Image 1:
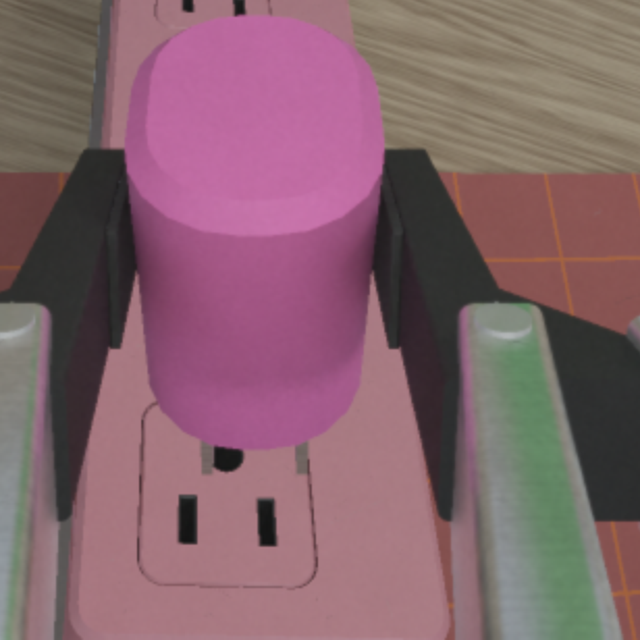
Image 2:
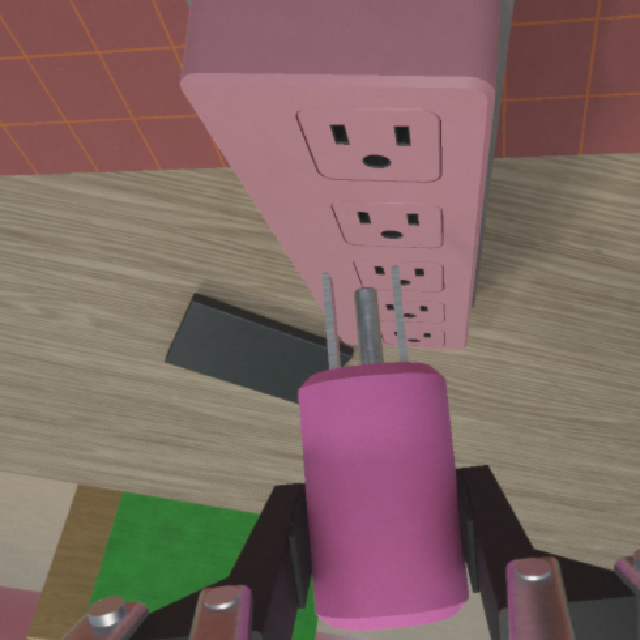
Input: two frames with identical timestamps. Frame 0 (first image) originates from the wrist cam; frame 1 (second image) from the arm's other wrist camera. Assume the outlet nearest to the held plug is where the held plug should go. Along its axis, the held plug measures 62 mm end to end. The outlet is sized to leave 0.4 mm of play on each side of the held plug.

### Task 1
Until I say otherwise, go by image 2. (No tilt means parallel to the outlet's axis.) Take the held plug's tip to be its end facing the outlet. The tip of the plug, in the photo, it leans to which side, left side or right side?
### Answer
left

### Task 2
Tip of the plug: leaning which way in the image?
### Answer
Left

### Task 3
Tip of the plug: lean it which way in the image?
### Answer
Right

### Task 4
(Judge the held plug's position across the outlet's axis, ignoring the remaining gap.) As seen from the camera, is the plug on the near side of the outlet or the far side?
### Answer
near
